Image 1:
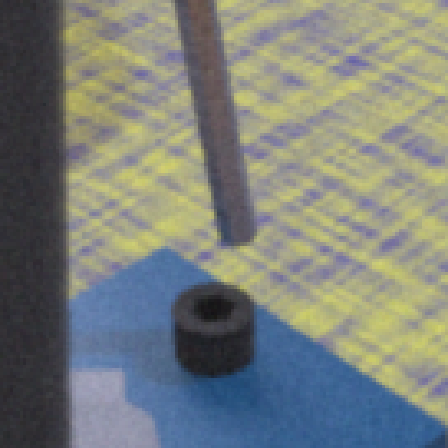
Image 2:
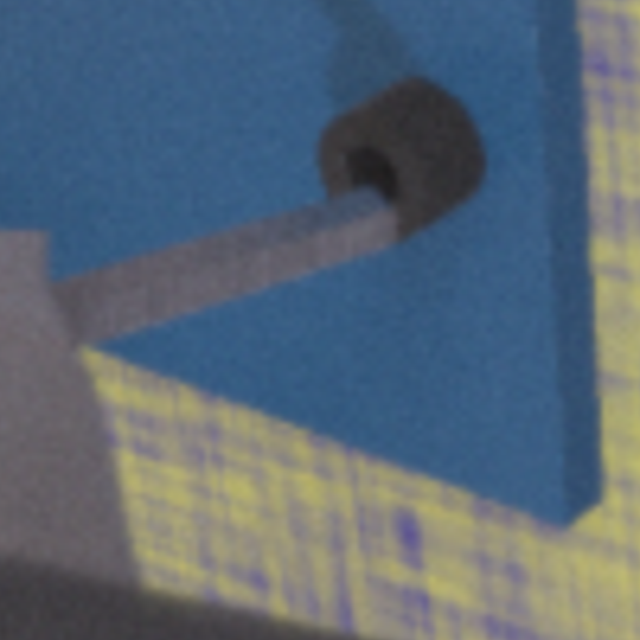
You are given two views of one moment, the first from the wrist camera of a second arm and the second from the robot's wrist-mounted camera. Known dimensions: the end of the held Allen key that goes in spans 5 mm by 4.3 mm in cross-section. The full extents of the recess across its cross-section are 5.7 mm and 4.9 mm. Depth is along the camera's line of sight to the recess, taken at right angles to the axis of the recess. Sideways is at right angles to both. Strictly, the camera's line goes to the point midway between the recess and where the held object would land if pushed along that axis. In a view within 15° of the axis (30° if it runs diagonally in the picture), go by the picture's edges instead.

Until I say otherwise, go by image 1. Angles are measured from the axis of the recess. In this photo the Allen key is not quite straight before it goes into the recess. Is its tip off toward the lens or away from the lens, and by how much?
Toward the lens, 9.3°
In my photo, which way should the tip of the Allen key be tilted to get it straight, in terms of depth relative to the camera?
Away from the camera
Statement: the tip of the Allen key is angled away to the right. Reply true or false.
true
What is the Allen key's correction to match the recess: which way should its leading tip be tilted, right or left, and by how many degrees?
Left, 8.1 degrees
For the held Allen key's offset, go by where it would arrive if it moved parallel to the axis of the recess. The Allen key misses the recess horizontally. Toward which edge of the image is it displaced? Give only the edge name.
right
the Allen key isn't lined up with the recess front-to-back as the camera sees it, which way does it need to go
forward, toward the camera
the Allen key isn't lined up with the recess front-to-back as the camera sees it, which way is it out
back, away from the camera
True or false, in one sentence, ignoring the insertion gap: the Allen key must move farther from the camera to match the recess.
False, it must not move farther from the camera.
